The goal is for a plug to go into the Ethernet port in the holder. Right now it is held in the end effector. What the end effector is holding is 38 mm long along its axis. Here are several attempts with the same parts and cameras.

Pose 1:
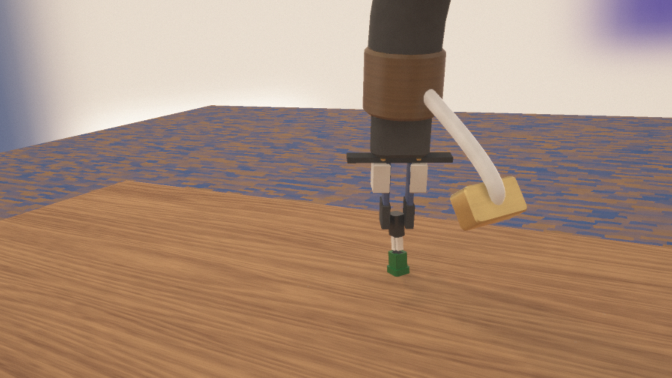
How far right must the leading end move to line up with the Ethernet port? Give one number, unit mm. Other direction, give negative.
0.0
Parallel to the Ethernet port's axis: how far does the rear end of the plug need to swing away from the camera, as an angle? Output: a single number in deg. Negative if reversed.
0
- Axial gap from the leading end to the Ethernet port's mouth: 3.2 mm

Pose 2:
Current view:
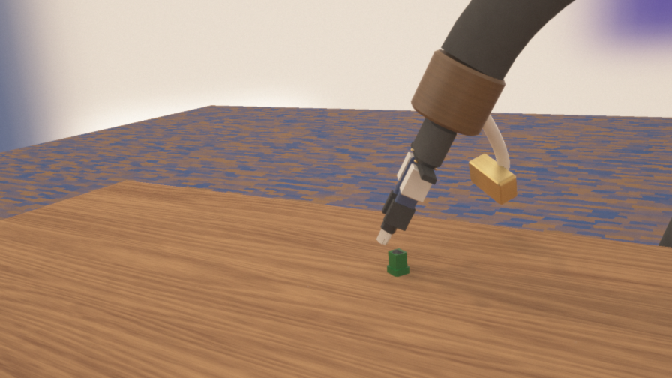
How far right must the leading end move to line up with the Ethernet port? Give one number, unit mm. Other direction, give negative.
16.0
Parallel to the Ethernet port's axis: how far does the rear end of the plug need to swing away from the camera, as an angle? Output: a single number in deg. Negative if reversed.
5
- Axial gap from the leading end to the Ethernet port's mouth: 3.0 mm
